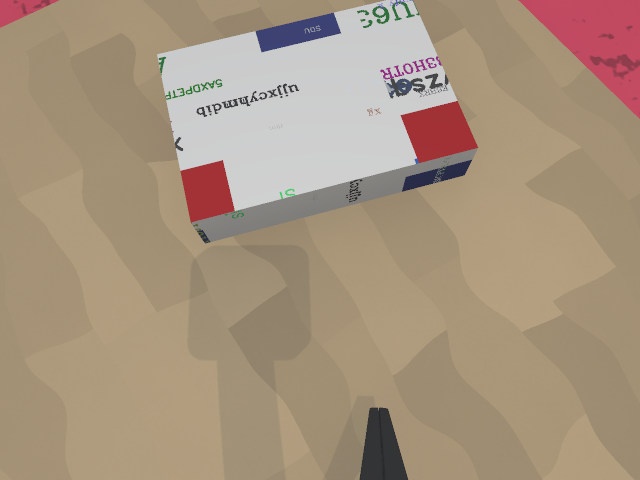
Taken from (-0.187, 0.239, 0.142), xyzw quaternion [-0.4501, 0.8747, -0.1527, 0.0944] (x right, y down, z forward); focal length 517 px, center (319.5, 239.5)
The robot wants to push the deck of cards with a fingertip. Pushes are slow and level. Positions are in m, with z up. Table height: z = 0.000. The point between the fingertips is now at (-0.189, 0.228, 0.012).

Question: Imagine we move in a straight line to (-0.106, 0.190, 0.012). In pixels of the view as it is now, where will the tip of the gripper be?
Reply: (309, 97)

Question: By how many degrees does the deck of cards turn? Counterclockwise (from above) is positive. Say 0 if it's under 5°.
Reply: 0

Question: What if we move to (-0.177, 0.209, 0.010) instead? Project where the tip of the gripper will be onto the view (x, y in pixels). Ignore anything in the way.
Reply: (408, 327)
